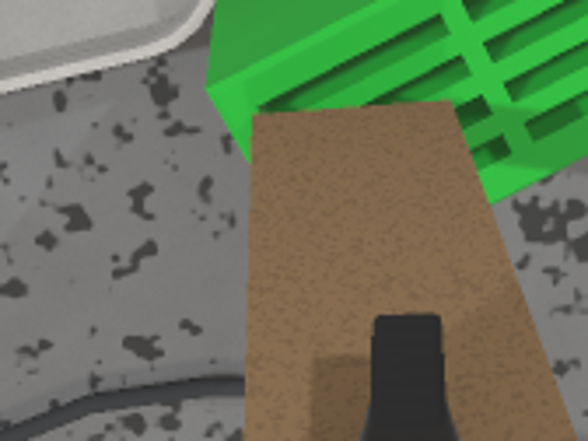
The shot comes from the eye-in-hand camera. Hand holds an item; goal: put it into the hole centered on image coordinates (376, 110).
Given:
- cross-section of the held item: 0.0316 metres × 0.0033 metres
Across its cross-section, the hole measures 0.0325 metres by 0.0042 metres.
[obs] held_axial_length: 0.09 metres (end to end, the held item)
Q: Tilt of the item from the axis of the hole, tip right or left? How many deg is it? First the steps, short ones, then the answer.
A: Tip at (352, 116)
30 mm back along its center line: (369, 214)
If it were straight, that would be at (369, 214)
The difference has a component of 0.0 px left
At about 7.53 px/mm, that's 0.0 / 7.53 = 0.0 mm
Its back end leans asin(0.0 / 30) = 0° that way
So: 0°
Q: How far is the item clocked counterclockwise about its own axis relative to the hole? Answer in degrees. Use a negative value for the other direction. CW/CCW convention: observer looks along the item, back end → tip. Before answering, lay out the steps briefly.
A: Across its tip, its midline runs from (252, 123) to (450, 108)
Matched to the hole, that would run from (263, 161) to (440, 70)
So it's rolled about 25° clockwise
So: -25
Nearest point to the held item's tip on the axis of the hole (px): (376, 111)
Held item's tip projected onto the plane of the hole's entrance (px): (352, 115)
